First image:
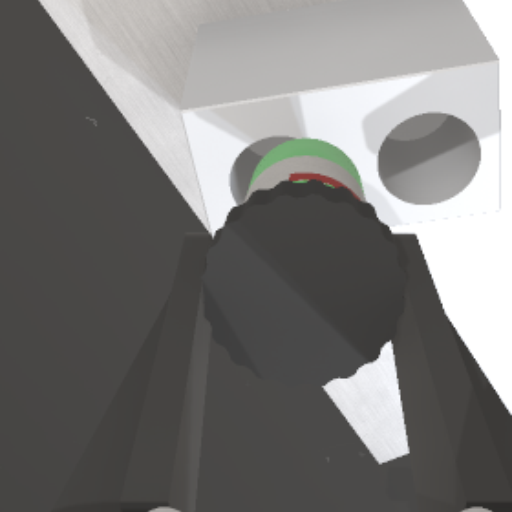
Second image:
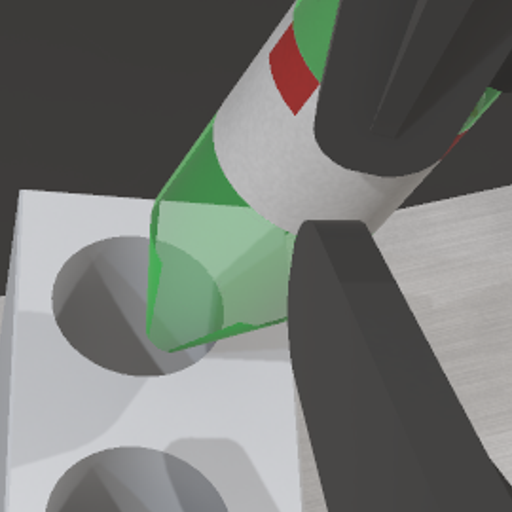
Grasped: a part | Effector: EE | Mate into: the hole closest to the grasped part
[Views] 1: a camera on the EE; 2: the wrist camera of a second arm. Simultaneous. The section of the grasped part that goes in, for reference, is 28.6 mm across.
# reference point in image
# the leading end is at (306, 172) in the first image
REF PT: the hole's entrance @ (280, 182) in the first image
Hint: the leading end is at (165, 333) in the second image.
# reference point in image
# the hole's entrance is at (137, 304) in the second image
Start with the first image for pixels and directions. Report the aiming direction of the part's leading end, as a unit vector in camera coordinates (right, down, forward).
[0.04, -0.34, 0.94]
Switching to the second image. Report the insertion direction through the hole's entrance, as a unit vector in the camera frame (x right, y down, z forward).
[-0.04, 0.58, 0.81]
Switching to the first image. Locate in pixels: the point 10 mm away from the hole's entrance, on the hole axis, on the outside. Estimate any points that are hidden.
(280, 199)
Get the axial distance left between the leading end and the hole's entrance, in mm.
3.7 mm
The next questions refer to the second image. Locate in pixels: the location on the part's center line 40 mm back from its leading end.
(279, 191)
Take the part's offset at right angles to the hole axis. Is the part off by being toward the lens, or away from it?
Toward the lens, 7.2 mm.
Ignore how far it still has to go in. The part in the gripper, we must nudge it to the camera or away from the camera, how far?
Away from the camera, 7.2 mm.
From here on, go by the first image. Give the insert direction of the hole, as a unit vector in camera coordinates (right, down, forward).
[0.00, -0.58, 0.82]
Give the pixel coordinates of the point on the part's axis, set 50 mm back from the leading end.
(305, 221)
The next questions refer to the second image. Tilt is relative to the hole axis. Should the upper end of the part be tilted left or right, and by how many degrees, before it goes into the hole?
Left, 15 degrees
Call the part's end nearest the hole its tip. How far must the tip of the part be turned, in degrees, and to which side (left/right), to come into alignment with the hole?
15 degrees, right
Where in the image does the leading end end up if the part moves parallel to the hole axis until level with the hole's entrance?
(162, 346)
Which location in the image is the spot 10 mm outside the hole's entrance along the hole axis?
(146, 269)
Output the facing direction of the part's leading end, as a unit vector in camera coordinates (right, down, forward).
[-0.31, 0.54, 0.79]
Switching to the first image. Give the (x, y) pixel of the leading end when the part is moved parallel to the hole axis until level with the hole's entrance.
(306, 165)
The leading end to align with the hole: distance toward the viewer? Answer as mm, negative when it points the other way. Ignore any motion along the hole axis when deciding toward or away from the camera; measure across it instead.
-5.0
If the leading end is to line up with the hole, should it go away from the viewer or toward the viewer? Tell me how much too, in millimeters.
Away, 5.0 mm
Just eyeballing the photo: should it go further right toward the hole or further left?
It should go further left.
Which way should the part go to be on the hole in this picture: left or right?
left
